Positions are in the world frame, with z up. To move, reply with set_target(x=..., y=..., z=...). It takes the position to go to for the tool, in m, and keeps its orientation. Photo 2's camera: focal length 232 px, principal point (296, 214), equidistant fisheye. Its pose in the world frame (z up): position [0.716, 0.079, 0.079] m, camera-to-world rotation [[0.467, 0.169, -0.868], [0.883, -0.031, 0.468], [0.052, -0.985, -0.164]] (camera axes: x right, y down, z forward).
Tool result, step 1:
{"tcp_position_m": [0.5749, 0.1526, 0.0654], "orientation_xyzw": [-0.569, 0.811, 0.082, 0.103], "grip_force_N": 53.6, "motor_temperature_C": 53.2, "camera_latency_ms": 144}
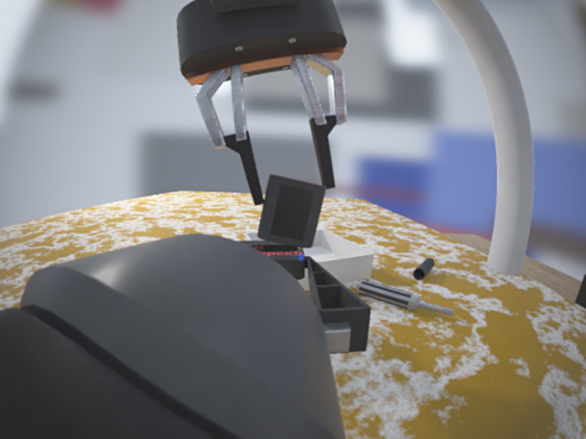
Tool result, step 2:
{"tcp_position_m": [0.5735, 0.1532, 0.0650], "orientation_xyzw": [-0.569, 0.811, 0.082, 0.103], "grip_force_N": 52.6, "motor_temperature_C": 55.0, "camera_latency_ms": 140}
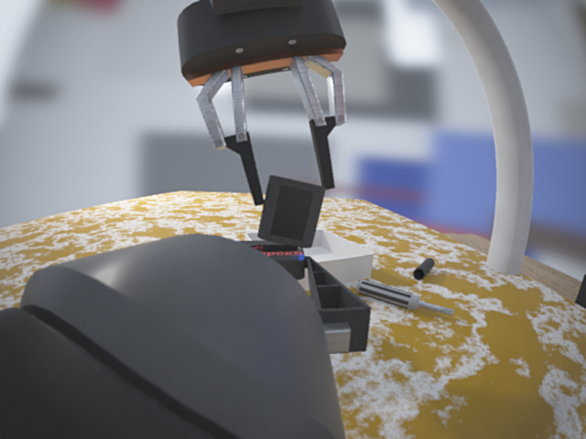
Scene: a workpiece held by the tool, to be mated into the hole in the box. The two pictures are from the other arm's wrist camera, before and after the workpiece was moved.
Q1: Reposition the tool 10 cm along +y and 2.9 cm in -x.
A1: set_target(x=0.5445, y=0.2532, z=0.0650)
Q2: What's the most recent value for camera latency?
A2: 140 ms
